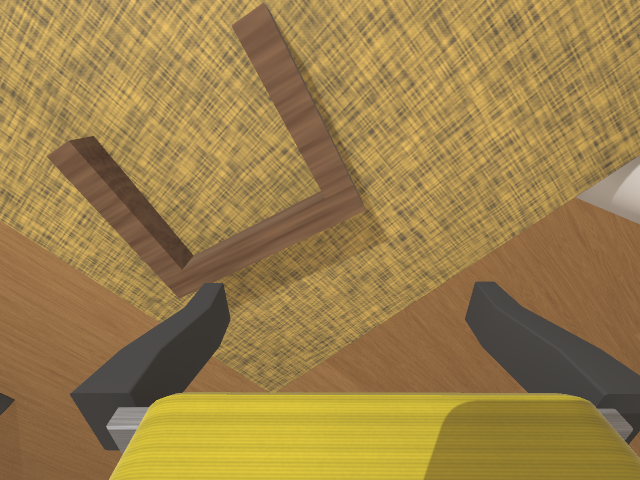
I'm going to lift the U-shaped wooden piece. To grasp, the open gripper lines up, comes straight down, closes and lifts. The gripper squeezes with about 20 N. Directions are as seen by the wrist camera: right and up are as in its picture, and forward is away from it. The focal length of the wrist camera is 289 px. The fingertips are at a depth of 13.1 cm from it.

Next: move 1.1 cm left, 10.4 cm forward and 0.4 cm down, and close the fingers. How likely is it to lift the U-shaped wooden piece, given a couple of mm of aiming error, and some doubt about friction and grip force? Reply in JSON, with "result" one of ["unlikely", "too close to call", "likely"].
{"result": "unlikely"}

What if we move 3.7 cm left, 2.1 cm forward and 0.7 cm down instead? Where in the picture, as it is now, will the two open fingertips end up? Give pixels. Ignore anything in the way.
(171, 307) and (378, 306)

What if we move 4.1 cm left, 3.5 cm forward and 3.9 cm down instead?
(176, 357) and (366, 357)
